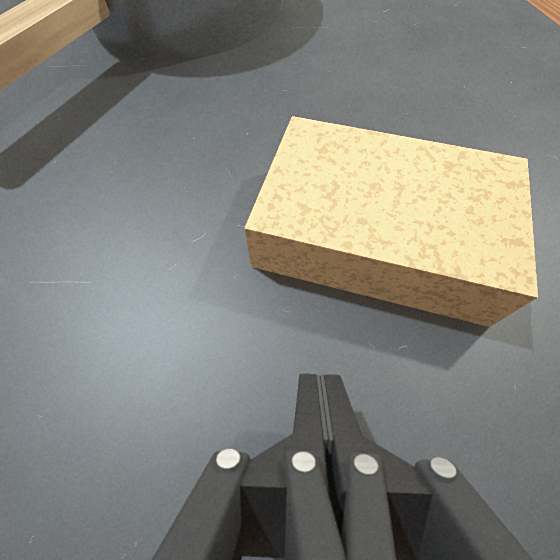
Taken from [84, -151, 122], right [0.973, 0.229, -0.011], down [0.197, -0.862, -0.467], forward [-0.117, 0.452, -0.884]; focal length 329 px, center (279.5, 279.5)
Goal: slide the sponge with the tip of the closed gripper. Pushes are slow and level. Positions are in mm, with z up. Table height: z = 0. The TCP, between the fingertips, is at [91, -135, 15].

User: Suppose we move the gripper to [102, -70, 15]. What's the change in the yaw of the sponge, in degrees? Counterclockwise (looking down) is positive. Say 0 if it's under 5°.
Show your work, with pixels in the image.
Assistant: The push goes from [318, 402] to [375, 238].
In the image, it goes mostly up.
The center of mass is at [384, 214].
The push's line passes through the center of mass.
Pushing up, through the center of mass, slides it with almost no turn.
Answer: 0

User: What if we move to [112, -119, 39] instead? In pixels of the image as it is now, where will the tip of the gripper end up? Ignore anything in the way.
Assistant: [417, 343]

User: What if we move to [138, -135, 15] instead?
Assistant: [478, 438]

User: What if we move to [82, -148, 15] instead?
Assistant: [283, 438]

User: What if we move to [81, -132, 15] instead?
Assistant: [289, 382]

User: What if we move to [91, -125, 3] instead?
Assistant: [320, 375]
